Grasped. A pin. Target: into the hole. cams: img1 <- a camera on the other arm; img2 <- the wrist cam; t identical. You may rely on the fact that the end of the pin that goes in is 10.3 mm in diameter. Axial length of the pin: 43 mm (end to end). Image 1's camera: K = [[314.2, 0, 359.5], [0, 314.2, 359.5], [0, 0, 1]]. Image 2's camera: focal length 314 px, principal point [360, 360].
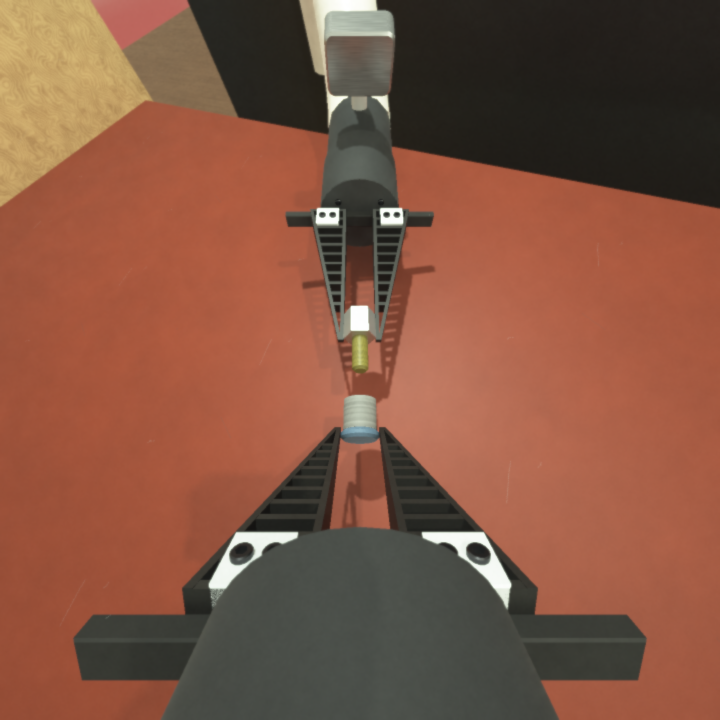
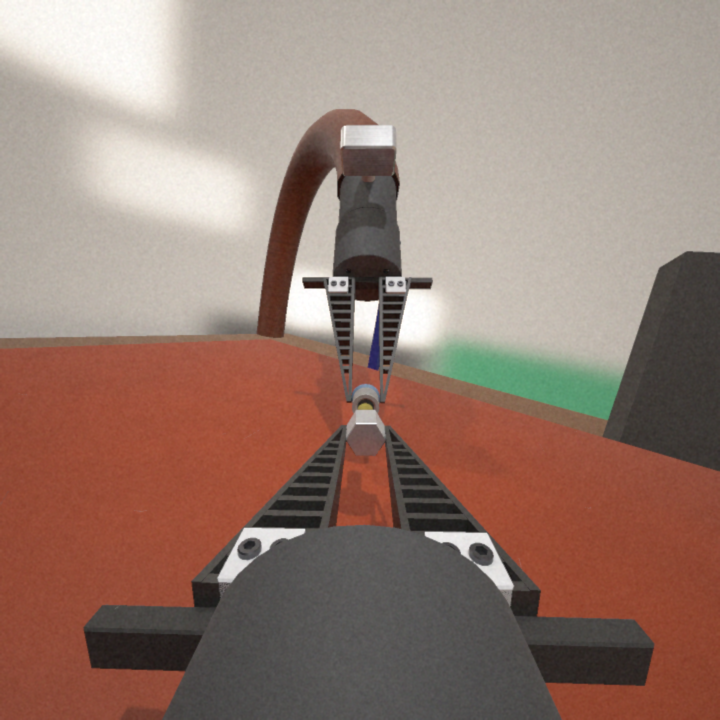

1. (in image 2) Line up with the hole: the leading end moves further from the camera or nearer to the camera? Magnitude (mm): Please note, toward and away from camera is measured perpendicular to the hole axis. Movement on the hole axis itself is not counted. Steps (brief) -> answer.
Image 2: leading end at [365, 410], hole at [365, 407]
Image 1: leading end at [360, 370], hole at [359, 400]
Let g be the gap along the axis, d the offset away from image 2's camera, and s the offset to the right in image 2
s ≈ -0.3 mm
In image 2 it looks 1.6 mm out along the axis: 0.34 g + 0.94 d = 1.6
In image 1 it looks 18.2 mm out along the axis: 0.94 g - 0.34 d = 18.2
Solving: g = 17.7 mm, d = -4.7 mm
=> Further, 4.7 mm
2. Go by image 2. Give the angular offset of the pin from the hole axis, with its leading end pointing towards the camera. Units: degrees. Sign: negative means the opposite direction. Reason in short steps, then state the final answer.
If it were straight, the pin would be seen about 20° from end-on
It's seen about 21° from end-on
Its back end leans 21 - 20 = 1° further from the camera, so its leading end points nearer to the camera
=> 1
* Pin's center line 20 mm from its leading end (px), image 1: [359, 343]
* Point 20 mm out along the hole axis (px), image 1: [359, 370]
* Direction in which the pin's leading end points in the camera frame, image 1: [0.02, 0.89, -0.46]
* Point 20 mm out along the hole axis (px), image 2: [365, 418]
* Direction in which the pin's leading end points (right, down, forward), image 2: [0.01, -0.21, 0.98]
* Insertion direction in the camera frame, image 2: [0.02, -0.19, 0.98]
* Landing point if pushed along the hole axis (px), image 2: [365, 401]
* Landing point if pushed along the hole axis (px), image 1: [360, 397]
